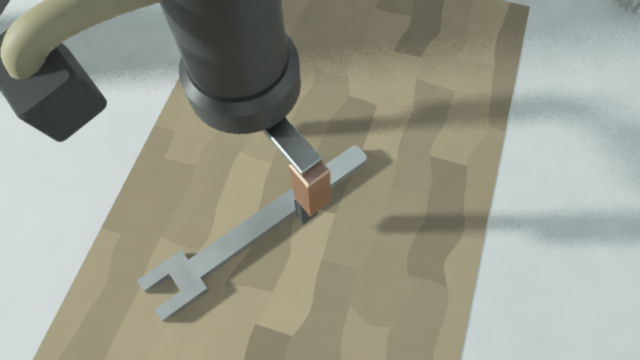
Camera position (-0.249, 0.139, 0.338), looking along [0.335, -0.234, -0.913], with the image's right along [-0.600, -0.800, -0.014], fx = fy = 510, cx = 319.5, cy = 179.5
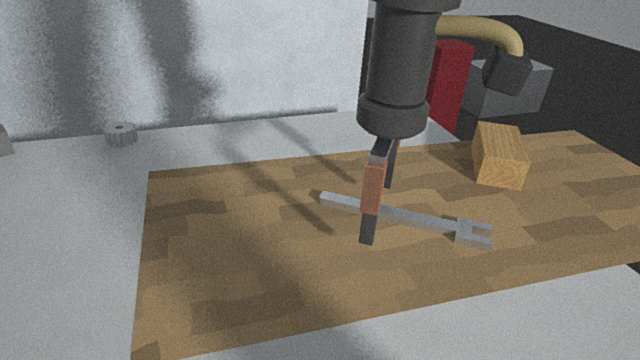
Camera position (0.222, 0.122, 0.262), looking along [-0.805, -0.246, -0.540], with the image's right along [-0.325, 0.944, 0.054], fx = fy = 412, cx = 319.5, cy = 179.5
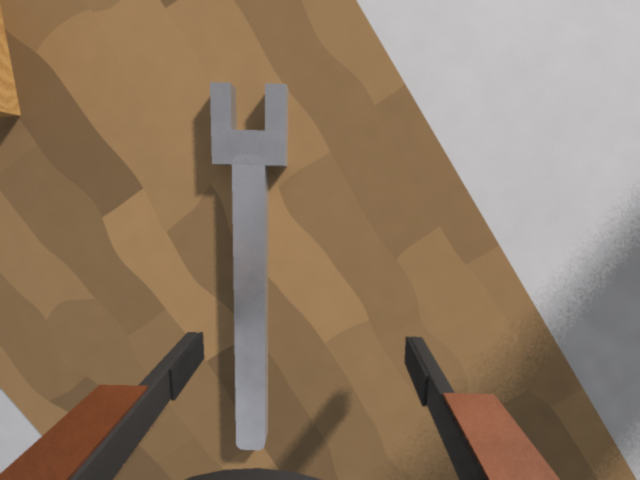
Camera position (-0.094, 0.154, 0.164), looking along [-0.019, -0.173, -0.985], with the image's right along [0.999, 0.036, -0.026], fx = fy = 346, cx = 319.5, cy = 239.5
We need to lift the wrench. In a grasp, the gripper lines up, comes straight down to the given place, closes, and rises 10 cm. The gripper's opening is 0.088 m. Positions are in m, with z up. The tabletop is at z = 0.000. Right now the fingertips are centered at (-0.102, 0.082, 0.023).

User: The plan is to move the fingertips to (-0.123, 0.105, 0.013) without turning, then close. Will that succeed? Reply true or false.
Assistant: false
